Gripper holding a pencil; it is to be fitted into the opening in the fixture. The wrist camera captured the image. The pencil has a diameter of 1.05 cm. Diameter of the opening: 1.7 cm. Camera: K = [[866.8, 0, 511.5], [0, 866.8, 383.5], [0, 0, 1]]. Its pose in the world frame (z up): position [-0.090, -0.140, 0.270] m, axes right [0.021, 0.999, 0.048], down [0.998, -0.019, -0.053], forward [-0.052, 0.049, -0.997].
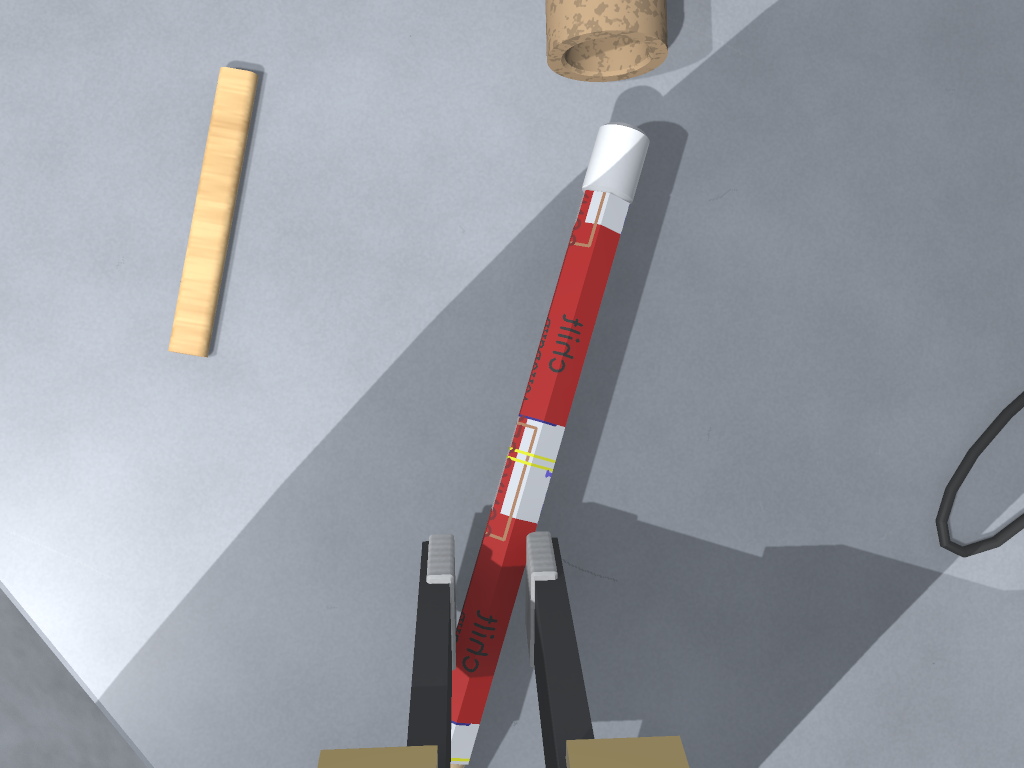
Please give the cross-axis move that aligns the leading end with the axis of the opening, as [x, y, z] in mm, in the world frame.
[0.0, -3.4, 0.2]
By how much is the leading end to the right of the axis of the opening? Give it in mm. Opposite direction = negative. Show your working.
Leading end at x=625, y=131, opening at x=606, y=57
Gap along the axis ≈ 15.0 mm
Pushed straight in, it lands at x=623, y=58
Its miss has a component of 16.5 px to the right
Scale that way ≈ 5.0 px/mm
Offset = 16.5 / 5.0 = 3.3 mm
Answer: 3.3
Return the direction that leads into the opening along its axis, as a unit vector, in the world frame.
[-1.00, 0.00, 0.00]
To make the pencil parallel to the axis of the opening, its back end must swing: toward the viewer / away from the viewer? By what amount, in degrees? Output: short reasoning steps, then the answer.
If it were straight, the pencil would be seen about 71° from end-on
It's seen about 69° from end-on
Its back end leans 71 - 69 = 2° toward the viewer, so its leading end points away from the viewer
Answer: away, 2°
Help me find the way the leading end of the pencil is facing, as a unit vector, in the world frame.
[-0.95, 0.30, 0.01]
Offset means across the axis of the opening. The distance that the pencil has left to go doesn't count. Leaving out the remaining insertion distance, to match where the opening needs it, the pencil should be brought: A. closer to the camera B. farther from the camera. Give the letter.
A
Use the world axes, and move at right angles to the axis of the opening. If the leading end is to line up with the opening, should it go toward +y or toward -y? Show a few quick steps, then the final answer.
Move to the right ≈ -3.3 mm, along [0.00, 0.98, 0.18]
Move away from the viewer ≈ -0.8 mm, along [0.00, 0.18, -0.98]
y: -3.3 × 0.98 + -0.8 × 0.18 = -3.4 mm
Answer: -y
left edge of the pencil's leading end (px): x=605, y=126
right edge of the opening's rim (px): x=649, y=54
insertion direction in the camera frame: [-0.02, -1.00, 0.05]
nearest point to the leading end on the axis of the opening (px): x=608, y=131
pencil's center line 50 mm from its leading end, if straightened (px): x=632, y=379
